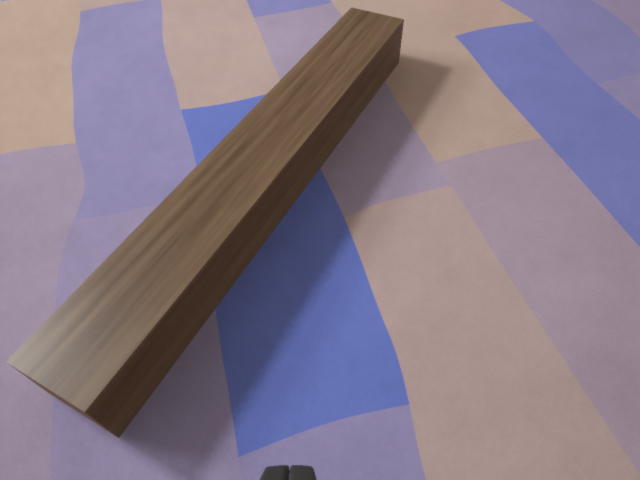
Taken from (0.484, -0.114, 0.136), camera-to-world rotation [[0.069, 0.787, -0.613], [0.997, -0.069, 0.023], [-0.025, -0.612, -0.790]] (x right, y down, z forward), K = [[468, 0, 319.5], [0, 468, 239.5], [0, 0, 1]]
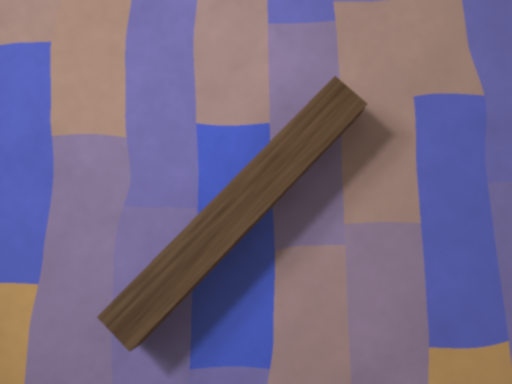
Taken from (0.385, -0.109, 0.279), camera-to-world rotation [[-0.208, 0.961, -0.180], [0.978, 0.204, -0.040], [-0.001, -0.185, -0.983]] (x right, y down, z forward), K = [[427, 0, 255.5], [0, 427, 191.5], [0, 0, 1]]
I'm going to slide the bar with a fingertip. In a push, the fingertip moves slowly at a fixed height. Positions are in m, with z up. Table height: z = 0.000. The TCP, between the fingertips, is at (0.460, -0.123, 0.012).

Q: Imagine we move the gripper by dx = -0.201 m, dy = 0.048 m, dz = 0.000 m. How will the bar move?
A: It slides, and turns counterclockwise by about 10° (seen from above).

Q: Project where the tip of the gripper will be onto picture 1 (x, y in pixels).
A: (373, 32)

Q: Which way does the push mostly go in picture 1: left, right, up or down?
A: up

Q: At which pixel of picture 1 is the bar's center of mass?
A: (267, 162)

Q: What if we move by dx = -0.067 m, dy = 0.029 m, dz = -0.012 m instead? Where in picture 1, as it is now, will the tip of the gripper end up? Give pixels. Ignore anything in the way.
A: (370, 266)
